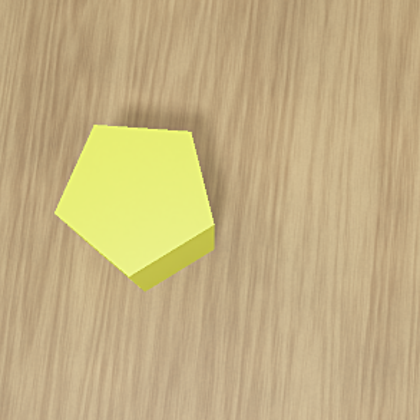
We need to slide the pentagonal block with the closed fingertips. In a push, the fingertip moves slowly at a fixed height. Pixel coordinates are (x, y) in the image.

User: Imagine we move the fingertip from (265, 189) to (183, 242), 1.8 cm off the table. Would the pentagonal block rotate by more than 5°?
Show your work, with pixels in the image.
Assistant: In the image, it goes mostly left.
The center of mass is at (144, 210).
The push's line passes below the center of mass.
Pushing left, below the center of mass, turns it clockwise.
Answer: Yes
